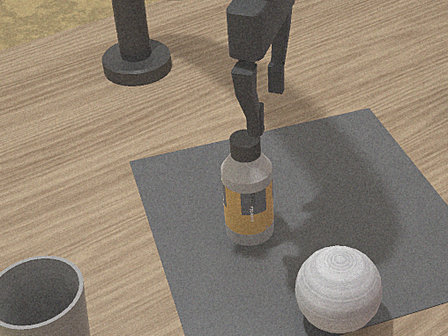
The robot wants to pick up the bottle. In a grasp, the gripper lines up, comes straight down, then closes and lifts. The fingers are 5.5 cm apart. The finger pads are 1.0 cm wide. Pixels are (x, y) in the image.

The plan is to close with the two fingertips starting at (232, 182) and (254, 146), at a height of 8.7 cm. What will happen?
It's held firmly, and lifts cleanly.
